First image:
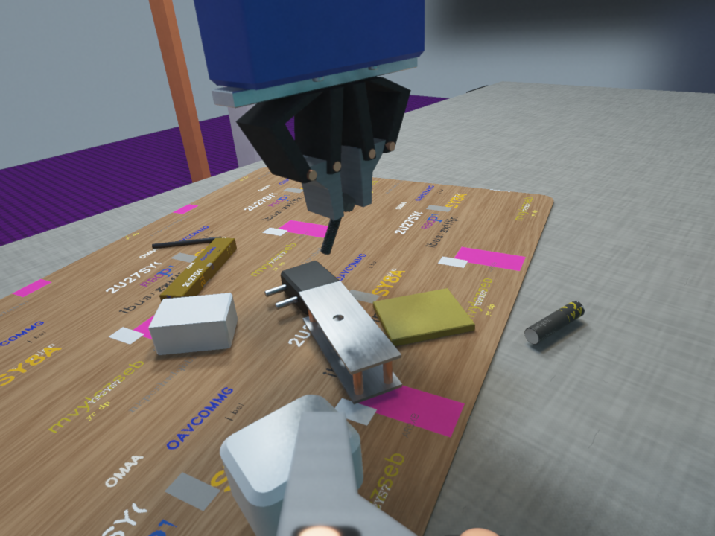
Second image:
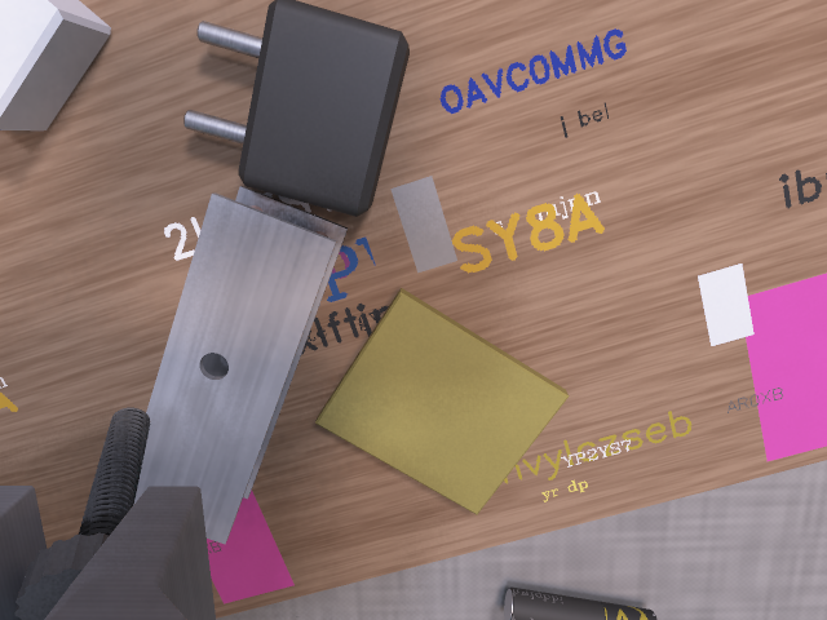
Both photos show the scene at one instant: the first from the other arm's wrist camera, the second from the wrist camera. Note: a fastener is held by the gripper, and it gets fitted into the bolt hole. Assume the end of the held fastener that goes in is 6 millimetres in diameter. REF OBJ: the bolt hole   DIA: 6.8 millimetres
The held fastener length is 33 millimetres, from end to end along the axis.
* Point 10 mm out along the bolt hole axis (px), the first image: (336, 303)
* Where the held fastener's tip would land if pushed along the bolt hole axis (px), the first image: (331, 313)
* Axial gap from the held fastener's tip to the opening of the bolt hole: 40.4 mm
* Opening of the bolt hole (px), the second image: (214, 366)
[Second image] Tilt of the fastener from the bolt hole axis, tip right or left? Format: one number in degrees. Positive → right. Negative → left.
-14.4
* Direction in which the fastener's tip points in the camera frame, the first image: [-0.30, 0.83, 0.47]
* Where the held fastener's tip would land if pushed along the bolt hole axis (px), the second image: (215, 340)
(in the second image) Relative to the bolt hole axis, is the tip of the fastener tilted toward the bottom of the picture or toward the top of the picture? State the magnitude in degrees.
Up, 15.1 degrees
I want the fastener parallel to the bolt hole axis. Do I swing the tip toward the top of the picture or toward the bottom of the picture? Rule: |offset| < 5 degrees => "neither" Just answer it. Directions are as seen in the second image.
Down
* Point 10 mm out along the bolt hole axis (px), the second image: (198, 383)
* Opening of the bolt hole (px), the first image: (338, 317)
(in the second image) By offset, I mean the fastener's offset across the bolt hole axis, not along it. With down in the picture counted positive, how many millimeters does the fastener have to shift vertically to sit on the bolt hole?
6.4 mm
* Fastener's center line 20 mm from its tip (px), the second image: (107, 517)
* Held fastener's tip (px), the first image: (325, 252)
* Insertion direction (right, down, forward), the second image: [0.01, -0.28, 0.96]
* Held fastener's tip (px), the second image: (131, 420)
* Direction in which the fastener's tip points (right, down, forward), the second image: [-0.24, -0.51, 0.83]
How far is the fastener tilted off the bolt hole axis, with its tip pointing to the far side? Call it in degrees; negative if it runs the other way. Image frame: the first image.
2.5
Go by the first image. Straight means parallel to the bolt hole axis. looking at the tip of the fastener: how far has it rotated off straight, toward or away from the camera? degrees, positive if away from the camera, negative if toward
+2.5°
